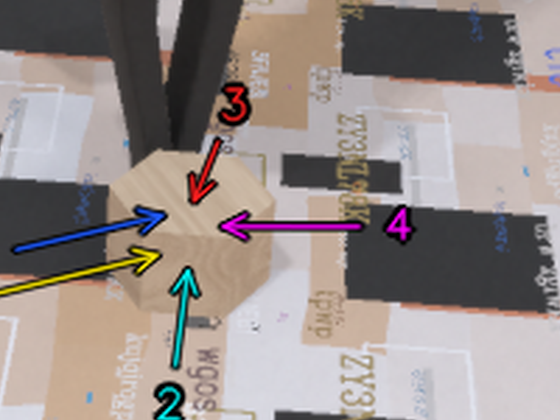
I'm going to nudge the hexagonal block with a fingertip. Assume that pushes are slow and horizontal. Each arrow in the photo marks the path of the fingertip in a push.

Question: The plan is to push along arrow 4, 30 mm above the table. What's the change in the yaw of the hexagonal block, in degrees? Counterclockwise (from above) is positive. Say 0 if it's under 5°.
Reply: -18
